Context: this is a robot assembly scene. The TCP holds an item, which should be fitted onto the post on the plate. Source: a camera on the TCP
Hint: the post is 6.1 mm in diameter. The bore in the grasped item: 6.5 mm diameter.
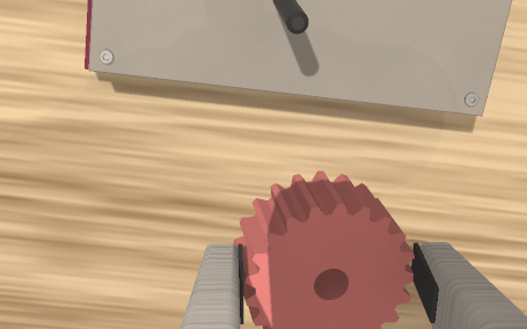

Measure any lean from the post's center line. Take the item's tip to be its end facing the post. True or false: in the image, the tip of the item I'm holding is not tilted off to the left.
False
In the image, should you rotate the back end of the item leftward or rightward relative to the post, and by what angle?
Leftward, 5°
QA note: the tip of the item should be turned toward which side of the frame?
Right
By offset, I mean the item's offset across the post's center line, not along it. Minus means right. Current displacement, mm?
5.0 mm
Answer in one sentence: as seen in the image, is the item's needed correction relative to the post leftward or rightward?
Its needed correction is rightward.
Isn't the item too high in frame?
No
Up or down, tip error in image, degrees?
Up 2°
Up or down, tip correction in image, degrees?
Down 2°
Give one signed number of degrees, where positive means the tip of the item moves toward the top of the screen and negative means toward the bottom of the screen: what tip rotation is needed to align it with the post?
-2
